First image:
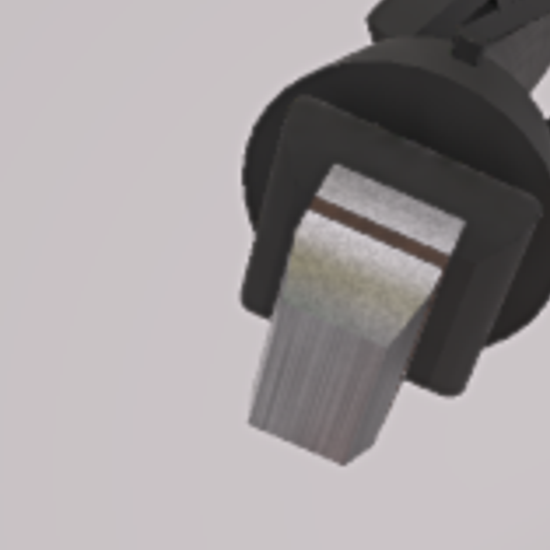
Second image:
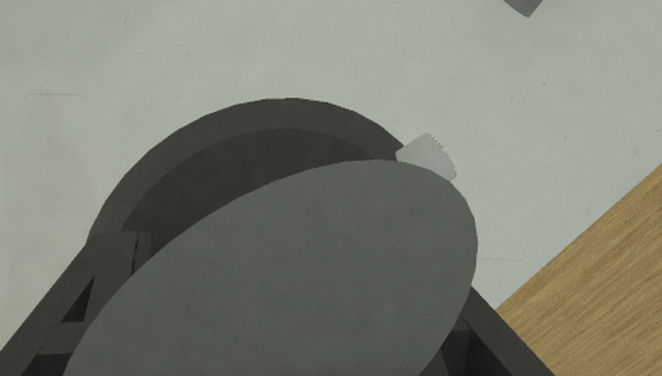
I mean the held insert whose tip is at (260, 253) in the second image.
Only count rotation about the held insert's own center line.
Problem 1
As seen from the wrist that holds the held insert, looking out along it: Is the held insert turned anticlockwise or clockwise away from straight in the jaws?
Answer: anticlockwise
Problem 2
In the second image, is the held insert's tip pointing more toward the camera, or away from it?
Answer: away
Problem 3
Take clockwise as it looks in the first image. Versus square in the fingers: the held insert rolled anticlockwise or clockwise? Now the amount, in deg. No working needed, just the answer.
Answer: clockwise, 30 degrees
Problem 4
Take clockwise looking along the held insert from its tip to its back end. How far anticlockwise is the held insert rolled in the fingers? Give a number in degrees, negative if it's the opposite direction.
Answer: -30
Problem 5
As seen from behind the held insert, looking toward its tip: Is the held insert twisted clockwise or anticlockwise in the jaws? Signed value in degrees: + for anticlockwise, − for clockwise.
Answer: +30
